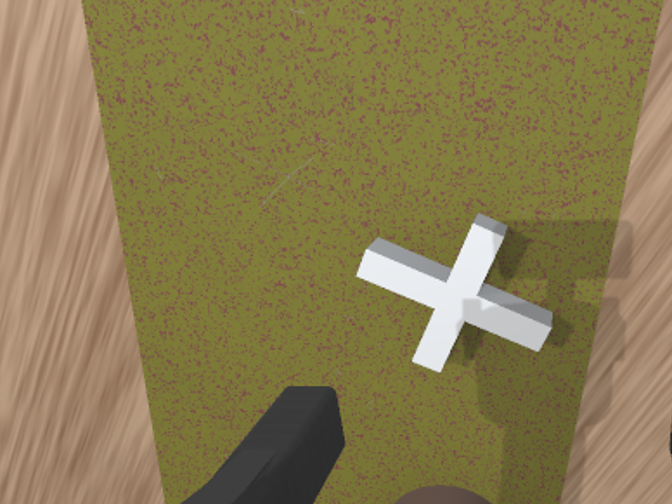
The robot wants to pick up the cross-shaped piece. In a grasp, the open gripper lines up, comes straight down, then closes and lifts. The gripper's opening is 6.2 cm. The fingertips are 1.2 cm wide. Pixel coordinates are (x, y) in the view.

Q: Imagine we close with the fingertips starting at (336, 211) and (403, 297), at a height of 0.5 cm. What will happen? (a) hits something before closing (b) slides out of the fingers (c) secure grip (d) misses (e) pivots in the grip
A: b
